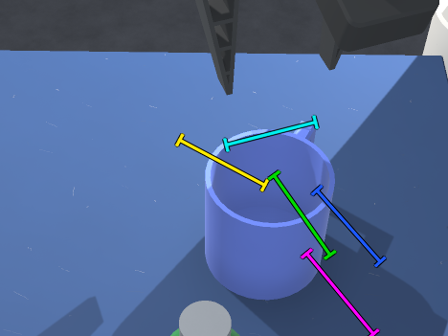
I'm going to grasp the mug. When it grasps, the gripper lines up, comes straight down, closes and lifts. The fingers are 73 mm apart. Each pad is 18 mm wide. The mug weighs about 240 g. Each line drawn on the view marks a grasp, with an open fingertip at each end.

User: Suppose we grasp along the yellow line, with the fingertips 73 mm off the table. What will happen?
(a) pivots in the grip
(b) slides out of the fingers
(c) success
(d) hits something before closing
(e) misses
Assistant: c
